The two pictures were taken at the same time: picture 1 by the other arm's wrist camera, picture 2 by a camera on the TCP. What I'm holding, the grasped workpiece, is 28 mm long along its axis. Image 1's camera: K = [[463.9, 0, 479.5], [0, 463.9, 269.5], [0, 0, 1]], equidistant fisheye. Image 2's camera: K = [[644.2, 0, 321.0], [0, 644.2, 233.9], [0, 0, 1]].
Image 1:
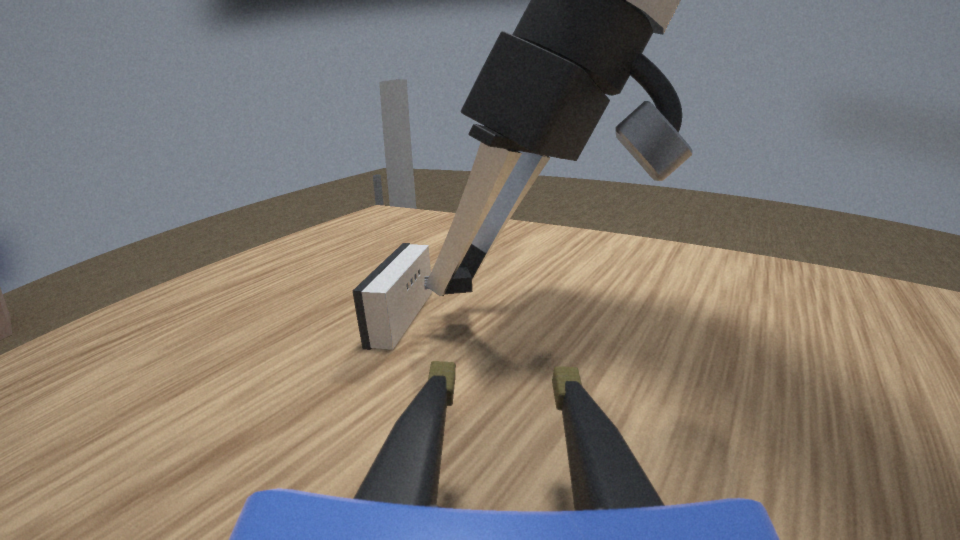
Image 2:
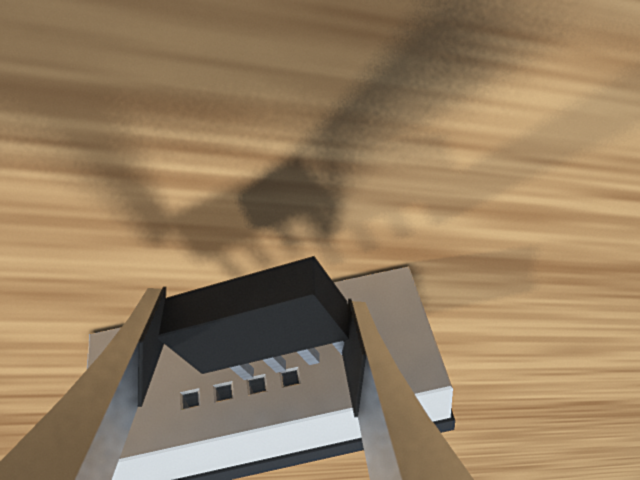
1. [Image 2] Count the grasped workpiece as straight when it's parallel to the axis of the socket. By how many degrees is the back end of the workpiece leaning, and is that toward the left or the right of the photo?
17°, toward the left.
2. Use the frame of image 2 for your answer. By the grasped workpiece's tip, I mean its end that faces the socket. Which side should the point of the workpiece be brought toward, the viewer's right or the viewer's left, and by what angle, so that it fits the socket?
The viewer's left, 17°
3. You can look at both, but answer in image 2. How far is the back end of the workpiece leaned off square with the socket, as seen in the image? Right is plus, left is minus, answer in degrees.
-17°
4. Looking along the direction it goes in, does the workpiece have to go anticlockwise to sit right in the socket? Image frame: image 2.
Yes
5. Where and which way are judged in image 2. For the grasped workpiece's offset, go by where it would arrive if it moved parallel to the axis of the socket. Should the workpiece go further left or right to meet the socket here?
left
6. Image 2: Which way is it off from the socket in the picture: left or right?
Right
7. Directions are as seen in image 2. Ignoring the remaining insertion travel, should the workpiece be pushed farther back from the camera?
Yes.
